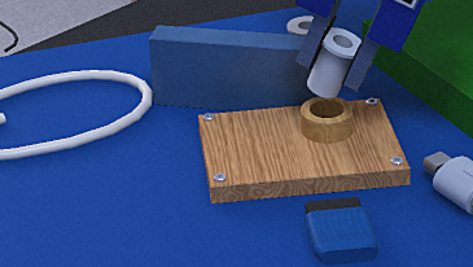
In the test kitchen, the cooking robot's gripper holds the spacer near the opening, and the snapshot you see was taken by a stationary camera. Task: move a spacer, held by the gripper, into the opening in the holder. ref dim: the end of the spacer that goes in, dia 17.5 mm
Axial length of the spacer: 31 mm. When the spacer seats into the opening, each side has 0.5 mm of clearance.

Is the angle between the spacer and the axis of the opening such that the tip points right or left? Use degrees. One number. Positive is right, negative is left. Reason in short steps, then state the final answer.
Tip at (322, 87)
30 mm back along its center line: (342, 42)
If it were straight, that would be at (322, 37)
The difference has a component of 20.0 px right
At about 1.95 px/mm, that's 20.0 / 1.95 = 10.3 mm
Its rear end leans asin(10.3 / 30) = 20° that way, so its tip points left
So: -20
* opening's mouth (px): (326, 109)
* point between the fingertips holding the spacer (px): (331, 68)
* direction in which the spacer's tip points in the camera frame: [-0.27, 0.80, 0.54]
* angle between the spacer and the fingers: 0°
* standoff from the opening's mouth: 13.3 mm
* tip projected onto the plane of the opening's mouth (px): (322, 109)
